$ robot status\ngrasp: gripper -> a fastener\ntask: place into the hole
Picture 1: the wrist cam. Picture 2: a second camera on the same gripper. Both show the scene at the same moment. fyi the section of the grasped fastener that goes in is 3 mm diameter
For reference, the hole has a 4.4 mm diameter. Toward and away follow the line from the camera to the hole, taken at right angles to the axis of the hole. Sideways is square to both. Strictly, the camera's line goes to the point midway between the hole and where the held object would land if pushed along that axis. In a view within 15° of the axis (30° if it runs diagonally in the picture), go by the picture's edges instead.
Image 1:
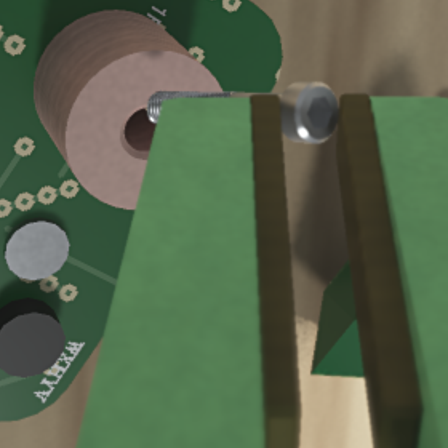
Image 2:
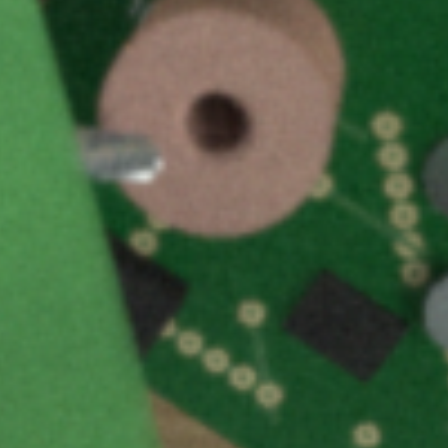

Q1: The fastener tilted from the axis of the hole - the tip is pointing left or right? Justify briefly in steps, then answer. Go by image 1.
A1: Tip at (159, 107)
10 mm back along its center line: (233, 110)
If it were straight, that would be at (197, 149)
The difference has a component of 41.0 px right
At about 11.68 px/mm, that's 41.0 / 11.68 = 3.5 mm
Its rear end leans asin(3.5 / 10) = 20° that way, so its tip points left
Answer: Left
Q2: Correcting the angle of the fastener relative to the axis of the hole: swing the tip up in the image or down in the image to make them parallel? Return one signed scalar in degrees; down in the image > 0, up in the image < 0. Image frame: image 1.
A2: -15
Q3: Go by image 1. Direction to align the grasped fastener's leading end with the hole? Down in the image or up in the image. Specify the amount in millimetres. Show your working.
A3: Tip at (159, 107), hole at (148, 131)
Gap along the axis ≈ 4.8 mm
Pushed straight in, it lands at (142, 89)
Its miss has a component of 42.9 px up in the image
Scale that way ≈ 10.11 px/mm
Offset = 42.9 / 10.11 = 4.2 mm
Answer: 4.2 mm down
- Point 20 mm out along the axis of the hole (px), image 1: (225, 223)
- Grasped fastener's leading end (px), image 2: (141, 158)
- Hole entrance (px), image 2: (214, 126)
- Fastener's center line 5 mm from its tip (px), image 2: (106, 155)
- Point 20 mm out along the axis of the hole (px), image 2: (167, 234)
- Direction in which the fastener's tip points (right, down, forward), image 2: [0.58, 0.05, 0.81]
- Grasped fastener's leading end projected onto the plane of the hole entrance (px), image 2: (153, 135)
